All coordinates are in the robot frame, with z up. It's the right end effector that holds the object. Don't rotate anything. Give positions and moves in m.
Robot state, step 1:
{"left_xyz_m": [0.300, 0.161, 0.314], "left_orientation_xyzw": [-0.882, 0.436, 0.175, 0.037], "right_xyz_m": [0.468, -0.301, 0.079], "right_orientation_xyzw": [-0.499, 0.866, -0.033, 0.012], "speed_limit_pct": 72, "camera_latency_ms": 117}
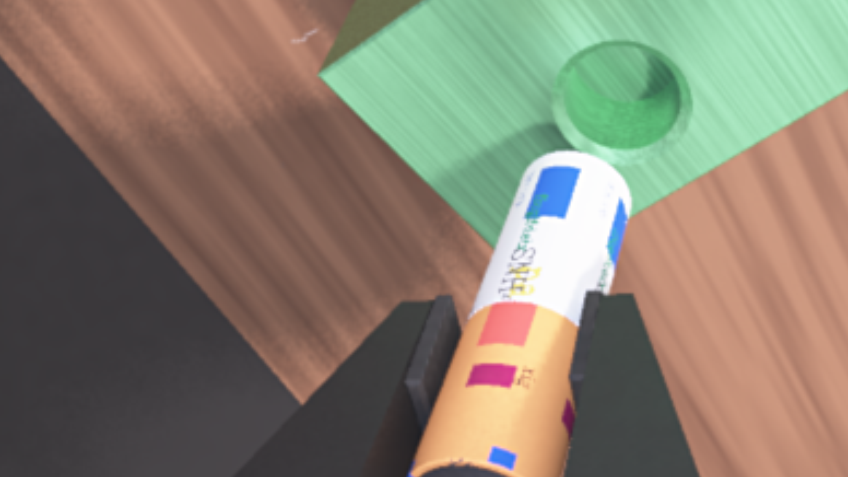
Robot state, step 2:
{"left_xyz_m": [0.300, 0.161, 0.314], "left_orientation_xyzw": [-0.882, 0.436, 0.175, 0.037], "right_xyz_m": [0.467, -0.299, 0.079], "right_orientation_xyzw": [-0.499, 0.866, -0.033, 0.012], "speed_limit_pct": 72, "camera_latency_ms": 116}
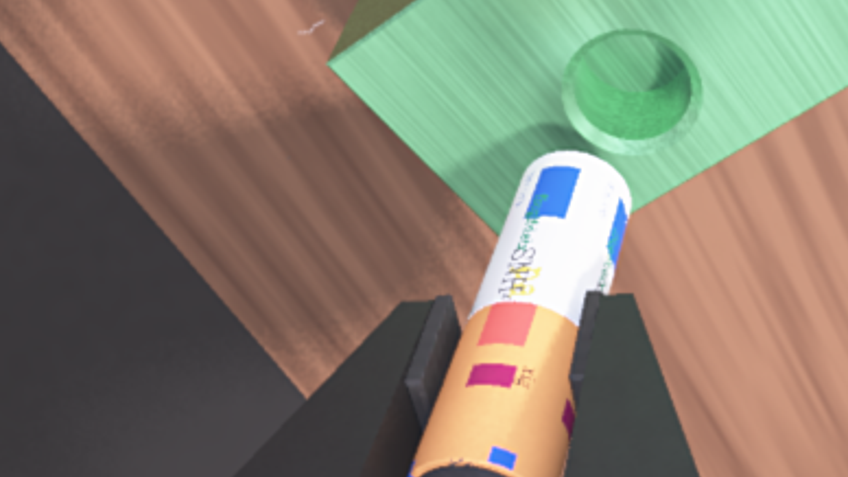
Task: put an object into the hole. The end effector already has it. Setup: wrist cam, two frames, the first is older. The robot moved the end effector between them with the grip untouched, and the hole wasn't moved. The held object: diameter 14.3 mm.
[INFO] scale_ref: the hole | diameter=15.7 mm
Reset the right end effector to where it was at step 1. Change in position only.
[0.001, -0.002, 0.000]
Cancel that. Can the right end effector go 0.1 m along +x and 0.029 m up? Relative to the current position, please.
[0.100, 0.000, 0.029]
